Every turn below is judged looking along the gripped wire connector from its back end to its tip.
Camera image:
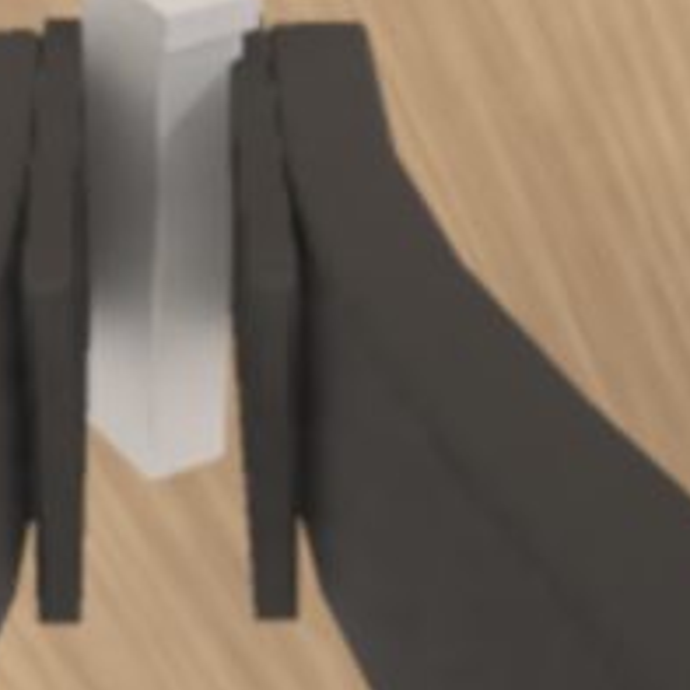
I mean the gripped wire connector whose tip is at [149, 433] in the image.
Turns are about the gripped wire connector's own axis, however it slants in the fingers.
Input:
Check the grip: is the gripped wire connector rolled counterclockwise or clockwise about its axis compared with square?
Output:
counterclockwise
